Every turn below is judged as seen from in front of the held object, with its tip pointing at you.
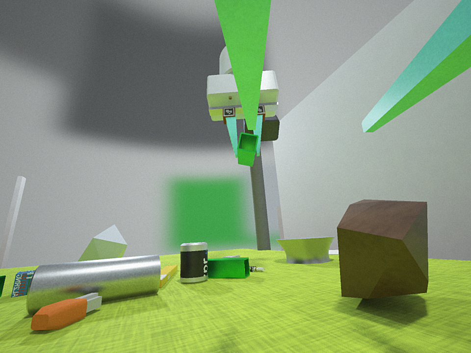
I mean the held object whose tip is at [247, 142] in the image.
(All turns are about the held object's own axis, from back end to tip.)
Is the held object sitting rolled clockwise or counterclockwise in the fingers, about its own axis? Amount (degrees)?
15 degrees clockwise
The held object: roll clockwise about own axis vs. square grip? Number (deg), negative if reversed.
15
